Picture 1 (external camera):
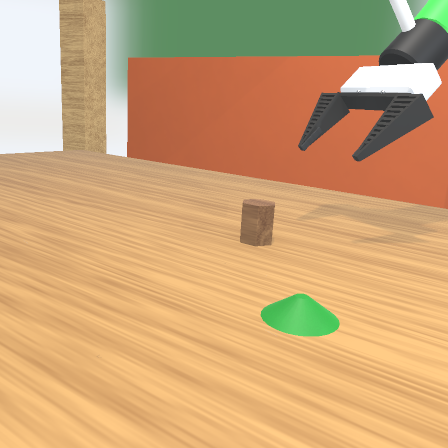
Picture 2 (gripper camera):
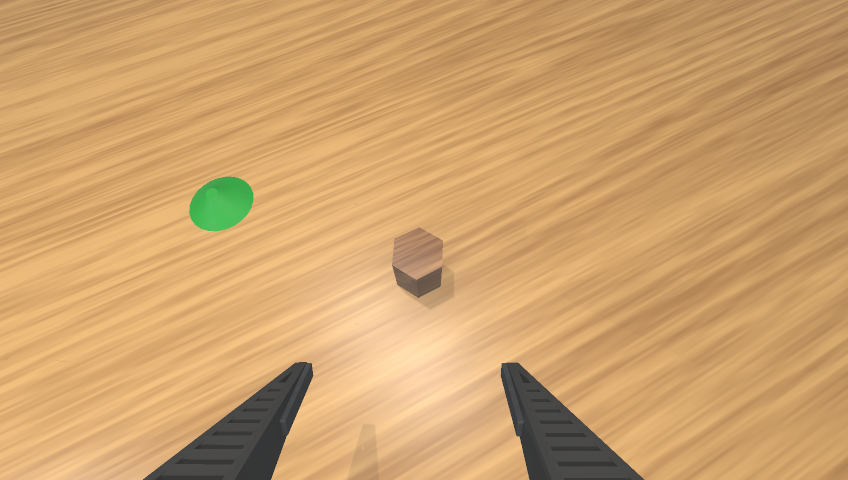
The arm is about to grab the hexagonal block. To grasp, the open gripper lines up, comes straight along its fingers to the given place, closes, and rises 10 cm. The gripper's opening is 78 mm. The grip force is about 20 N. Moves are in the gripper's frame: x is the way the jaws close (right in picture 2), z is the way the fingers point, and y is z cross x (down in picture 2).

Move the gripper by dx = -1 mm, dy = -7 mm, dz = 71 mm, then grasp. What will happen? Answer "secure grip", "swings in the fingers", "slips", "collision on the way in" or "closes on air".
closes on air
